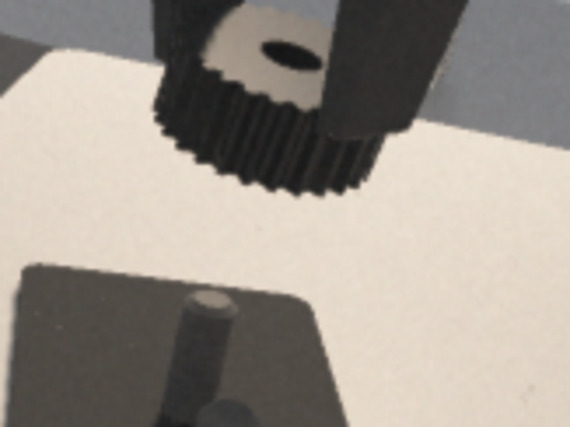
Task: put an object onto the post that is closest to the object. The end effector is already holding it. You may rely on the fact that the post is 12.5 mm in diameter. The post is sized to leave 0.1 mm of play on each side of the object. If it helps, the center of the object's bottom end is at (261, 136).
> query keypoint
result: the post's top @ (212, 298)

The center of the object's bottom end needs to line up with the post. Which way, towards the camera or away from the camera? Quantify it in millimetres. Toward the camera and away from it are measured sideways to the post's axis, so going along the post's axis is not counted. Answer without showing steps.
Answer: 16.9 mm away
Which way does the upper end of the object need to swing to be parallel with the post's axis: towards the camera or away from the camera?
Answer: away
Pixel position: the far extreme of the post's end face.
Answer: (213, 290)
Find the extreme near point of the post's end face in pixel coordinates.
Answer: (210, 306)
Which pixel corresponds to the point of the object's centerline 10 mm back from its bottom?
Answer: (277, 92)
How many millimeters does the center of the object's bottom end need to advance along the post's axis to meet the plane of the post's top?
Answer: 46.1 mm
